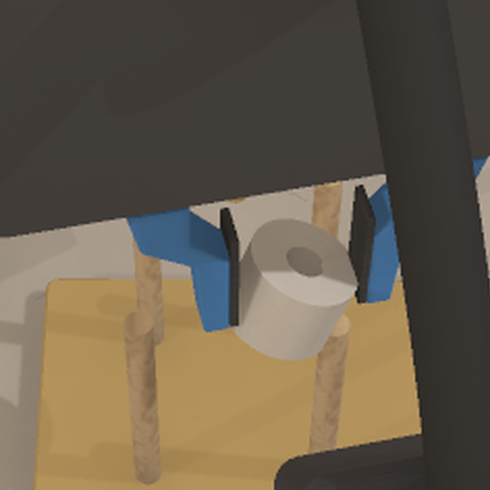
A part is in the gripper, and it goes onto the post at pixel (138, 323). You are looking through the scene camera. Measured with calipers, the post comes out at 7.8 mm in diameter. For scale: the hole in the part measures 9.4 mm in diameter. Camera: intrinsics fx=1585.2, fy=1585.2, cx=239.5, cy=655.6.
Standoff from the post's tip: 21.1 mm
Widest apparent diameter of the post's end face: 30 px
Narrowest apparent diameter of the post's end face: 24 px
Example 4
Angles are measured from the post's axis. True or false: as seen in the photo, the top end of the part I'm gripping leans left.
False
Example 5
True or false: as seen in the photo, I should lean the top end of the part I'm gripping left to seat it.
True
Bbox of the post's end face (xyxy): [123, 311, 153, 335]
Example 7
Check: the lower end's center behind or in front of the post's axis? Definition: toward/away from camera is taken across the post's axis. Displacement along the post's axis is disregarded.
In front
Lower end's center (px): (275, 318)
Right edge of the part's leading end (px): (326, 330)
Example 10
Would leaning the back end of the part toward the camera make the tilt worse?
No
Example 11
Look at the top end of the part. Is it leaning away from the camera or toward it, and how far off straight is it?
Away from the camera, 5 degrees
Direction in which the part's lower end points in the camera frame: [-0.34, 0.51, 0.79]
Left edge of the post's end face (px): (123, 323)
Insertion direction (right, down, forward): [-0.01, 0.45, 0.89]
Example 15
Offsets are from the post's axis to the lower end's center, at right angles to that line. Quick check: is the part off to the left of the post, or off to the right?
It's off to the right.
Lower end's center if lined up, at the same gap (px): (134, 268)
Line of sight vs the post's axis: 39°
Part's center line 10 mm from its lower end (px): (290, 289)
